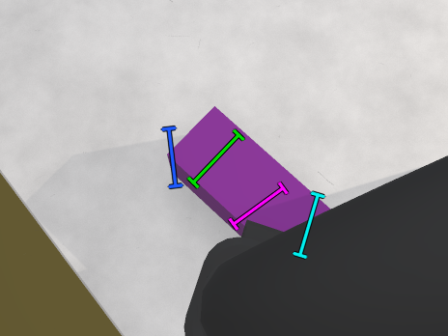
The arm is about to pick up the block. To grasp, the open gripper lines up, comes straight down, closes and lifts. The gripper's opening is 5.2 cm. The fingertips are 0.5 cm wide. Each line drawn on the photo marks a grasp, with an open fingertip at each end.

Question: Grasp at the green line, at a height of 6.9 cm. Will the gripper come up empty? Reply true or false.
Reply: true
